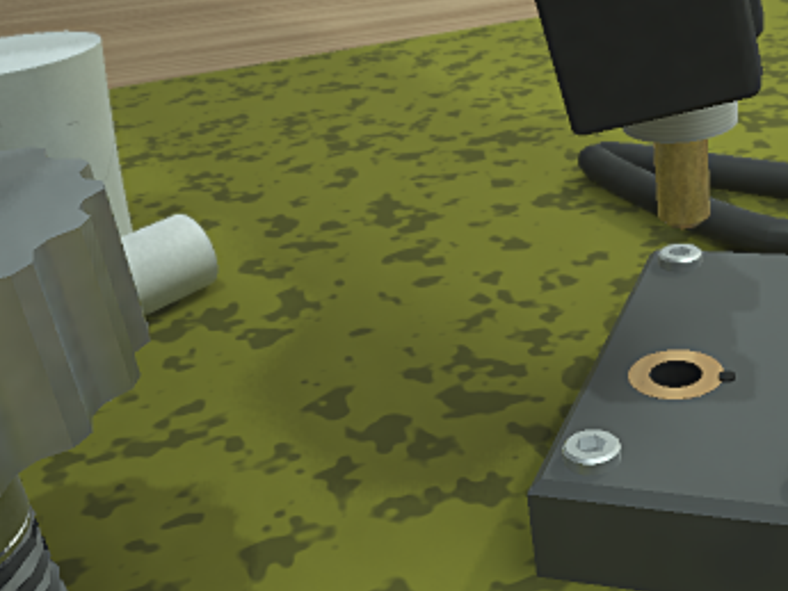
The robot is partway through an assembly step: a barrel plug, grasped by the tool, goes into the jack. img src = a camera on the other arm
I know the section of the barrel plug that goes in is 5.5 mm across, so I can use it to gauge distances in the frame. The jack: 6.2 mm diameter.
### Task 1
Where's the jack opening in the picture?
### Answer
(675, 374)
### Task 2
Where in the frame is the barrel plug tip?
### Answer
(684, 221)
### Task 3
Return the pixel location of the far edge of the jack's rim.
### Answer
(675, 360)
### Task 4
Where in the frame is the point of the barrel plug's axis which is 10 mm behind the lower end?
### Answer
(679, 131)
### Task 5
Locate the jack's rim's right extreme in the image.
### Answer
(702, 373)
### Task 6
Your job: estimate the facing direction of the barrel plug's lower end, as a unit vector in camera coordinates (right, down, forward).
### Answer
[0.11, 0.85, 0.51]
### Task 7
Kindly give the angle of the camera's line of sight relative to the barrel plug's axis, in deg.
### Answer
65
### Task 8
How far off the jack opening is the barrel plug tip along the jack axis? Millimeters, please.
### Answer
19 mm
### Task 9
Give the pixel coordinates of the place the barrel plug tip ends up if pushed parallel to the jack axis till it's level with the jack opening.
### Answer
(688, 374)
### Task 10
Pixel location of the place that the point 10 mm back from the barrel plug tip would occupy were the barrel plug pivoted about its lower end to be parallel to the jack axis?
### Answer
(681, 130)
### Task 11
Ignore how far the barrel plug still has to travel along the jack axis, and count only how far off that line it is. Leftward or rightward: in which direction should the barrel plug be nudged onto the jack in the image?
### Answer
Leftward
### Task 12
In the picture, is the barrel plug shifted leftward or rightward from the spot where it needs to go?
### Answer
It's shifted rightward.
